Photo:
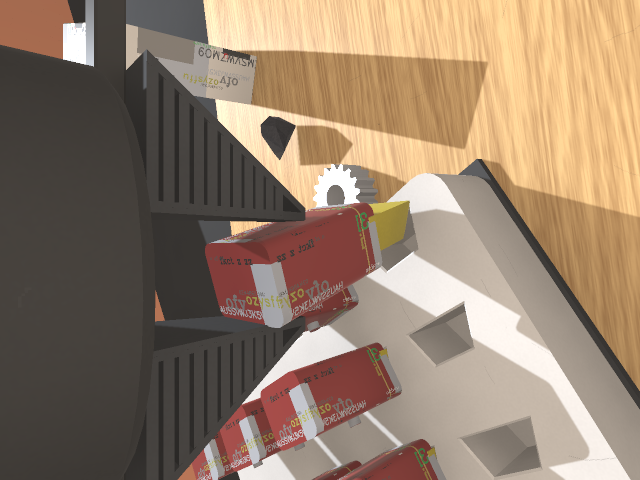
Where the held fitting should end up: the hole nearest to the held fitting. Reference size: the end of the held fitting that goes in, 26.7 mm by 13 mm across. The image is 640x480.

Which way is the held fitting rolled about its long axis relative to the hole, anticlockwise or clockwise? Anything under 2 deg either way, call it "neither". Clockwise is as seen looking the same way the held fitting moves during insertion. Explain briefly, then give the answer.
Across its leading end, its midline runs from (385, 204) to (389, 230)
Matched to the hole, that would run from (379, 207) to (395, 228)
So it's rolled about 32° clockwise
Answer: clockwise
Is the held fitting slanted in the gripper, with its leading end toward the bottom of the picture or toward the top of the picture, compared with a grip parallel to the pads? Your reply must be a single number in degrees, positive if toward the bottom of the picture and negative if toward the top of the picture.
-16
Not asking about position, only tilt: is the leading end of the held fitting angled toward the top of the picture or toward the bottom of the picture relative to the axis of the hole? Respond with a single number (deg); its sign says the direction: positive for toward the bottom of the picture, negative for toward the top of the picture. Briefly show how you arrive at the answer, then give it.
Leading end at (387, 217)
50 mm back along its center line: (291, 261)
If it were straight, that would be at (275, 224)
The difference has a component of 38.5 px toward the bottom of the picture
At about 3.54 px/mm, that's 38.5 / 3.54 = 10.9 mm
Its rear end leans asin(10.9 / 50) = 13° that way, so its leading end points toward the top of the picture
Answer: -13
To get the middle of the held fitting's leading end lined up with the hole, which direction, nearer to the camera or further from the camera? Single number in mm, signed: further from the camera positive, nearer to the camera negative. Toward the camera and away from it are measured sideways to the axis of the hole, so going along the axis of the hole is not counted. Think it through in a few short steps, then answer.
Leading end at (387, 217), hole at (392, 244)
Gap along the axis ≈ 4.1 mm
Pushed straight in, it lands at (394, 217)
Its miss has a component of 4.6 px nearer to the camera
Scale that way ≈ 2.14 px/mm
Offset = 4.6 / 2.14 = 2.1 mm
Answer: 2.1
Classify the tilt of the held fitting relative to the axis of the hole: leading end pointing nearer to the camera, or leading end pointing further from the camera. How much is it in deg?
5 deg further
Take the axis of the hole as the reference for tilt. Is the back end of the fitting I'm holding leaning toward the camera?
Yes.
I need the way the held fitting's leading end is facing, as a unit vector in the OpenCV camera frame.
[0.65, -0.28, 0.71]
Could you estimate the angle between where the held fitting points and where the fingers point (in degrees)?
18
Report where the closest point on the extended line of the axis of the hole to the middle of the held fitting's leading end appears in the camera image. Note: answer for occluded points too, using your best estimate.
(385, 245)
